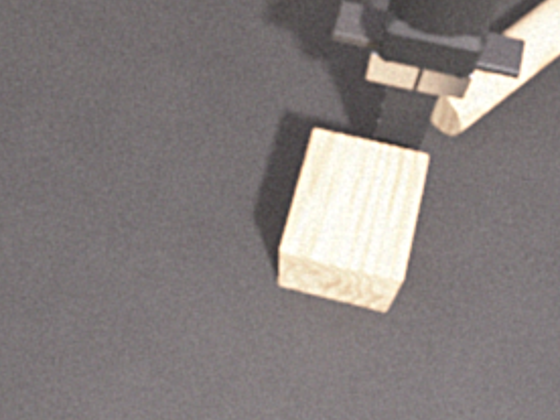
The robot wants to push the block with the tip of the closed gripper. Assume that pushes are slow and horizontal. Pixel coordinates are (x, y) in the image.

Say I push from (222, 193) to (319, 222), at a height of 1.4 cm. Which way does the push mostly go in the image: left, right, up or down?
right

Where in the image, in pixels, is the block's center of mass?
(350, 222)

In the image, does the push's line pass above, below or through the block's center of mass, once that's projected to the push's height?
Through it

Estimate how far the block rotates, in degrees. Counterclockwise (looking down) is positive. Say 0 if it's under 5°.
0
